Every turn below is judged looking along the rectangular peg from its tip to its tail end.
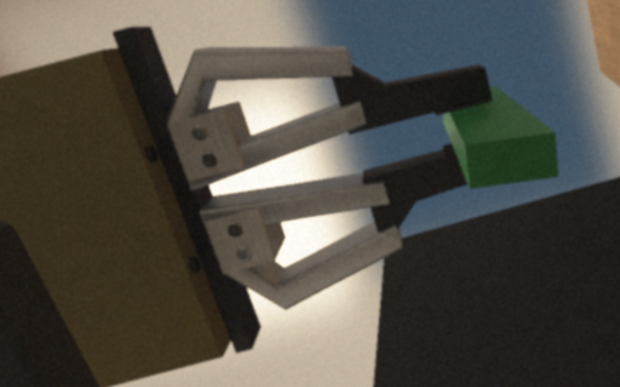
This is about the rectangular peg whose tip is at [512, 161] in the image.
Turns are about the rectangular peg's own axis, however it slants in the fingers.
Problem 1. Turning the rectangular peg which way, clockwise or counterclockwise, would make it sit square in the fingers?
Counterclockwise
